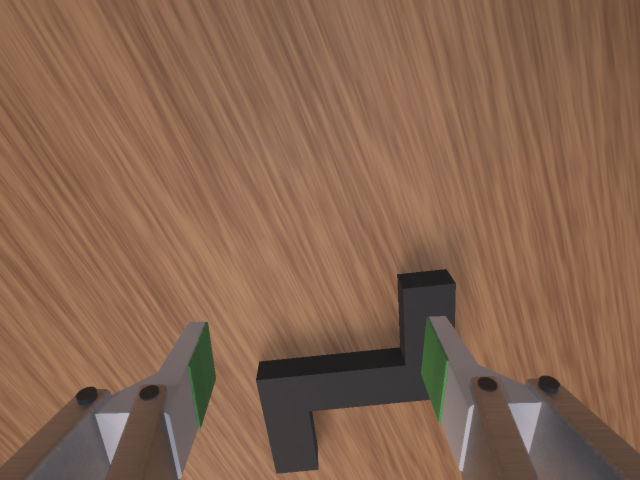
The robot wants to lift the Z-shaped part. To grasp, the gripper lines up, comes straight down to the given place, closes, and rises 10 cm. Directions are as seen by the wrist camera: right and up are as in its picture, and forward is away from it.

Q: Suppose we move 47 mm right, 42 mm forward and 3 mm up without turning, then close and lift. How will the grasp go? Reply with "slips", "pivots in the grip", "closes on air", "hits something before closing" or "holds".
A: holds

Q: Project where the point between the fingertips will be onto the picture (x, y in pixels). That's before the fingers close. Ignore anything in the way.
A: (426, 315)

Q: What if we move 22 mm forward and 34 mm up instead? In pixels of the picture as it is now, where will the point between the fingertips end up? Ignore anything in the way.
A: (318, 243)

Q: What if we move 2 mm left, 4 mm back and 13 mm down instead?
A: (311, 393)

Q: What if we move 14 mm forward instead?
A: (318, 338)
